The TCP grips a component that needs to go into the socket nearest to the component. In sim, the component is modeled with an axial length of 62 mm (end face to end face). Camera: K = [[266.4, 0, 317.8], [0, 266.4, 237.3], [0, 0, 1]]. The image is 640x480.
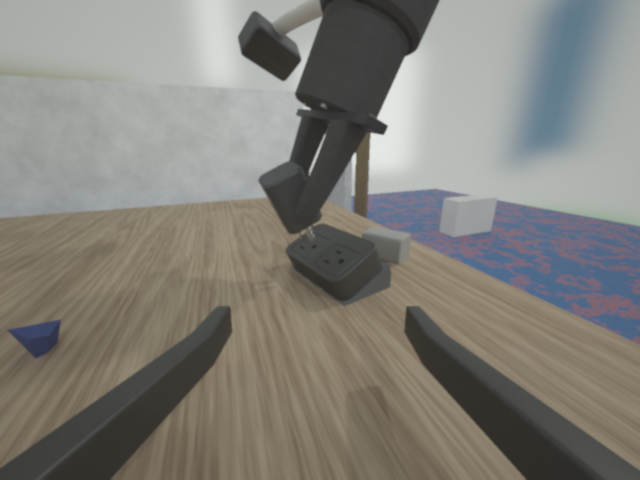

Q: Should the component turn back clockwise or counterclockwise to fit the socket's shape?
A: counterclockwise

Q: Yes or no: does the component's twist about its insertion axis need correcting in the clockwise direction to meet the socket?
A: No

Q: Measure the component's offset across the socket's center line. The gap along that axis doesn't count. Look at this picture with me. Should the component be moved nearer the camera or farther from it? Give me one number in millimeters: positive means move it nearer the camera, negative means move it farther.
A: -7.2 mm

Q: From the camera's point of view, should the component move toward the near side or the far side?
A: Toward the far side.

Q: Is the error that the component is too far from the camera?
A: No

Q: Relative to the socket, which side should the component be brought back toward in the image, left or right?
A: Left

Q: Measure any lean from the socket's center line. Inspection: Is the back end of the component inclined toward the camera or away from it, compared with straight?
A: The back end is inclined 2° toward the camera.
